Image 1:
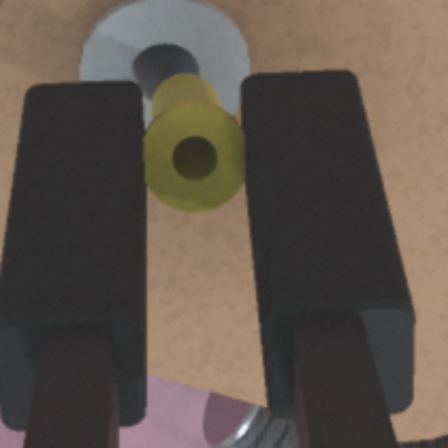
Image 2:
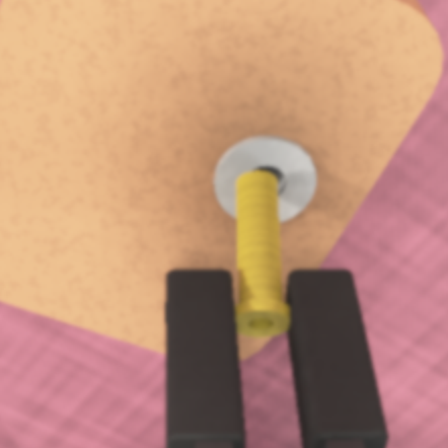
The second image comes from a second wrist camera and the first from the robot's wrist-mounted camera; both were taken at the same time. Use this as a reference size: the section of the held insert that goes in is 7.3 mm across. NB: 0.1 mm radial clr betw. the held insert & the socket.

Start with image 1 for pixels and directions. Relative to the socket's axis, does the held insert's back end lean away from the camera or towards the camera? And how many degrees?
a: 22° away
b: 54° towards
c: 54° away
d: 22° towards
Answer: d

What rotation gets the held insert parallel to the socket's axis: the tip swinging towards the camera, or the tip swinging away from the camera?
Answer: Towards

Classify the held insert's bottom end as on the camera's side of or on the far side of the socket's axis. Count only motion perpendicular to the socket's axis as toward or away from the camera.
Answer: Far side
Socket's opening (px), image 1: [165, 73]
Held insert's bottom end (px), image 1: [185, 107]
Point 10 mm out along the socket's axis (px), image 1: [165, 123]
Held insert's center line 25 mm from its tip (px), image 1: [193, 153]
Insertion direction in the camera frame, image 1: [-0.01, -0.45, 0.89]
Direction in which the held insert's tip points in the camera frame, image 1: [-0.02, -0.08, 1.00]
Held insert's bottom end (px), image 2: [256, 182]
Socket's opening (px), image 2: [265, 183]
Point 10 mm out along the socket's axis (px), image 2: [271, 215]
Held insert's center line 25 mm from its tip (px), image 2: [260, 310]
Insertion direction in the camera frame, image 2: [0.02, -0.60, 0.80]
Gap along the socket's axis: 0.3 cm
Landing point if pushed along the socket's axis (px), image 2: [255, 172]
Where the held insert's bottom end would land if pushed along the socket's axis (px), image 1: [185, 91]

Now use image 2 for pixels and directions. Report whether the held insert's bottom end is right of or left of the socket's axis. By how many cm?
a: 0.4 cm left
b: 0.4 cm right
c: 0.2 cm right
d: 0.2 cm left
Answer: d

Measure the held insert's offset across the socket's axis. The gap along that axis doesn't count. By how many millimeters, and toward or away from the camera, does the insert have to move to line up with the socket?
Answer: 3 mm away from the camera.

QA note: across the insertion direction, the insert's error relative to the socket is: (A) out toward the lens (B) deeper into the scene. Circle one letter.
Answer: A

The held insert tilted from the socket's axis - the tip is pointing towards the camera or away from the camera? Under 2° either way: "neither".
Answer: Towards
